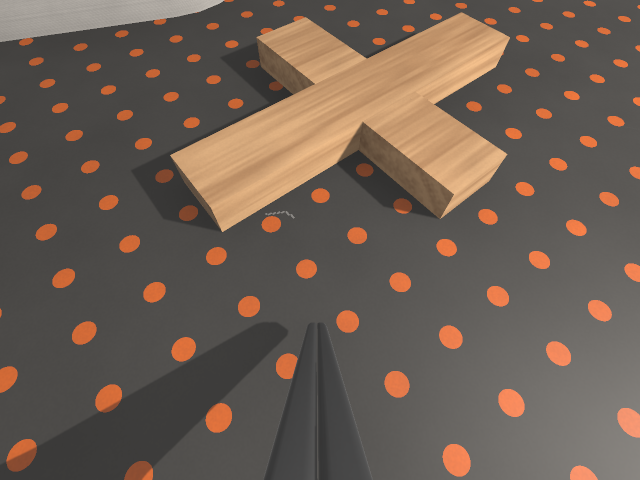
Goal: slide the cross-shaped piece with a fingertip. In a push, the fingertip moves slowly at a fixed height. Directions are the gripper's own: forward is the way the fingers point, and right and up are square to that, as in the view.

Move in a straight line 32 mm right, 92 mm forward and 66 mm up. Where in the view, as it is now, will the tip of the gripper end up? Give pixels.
(386, 79)

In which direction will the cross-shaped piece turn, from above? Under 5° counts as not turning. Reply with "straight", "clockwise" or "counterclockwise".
counterclockwise
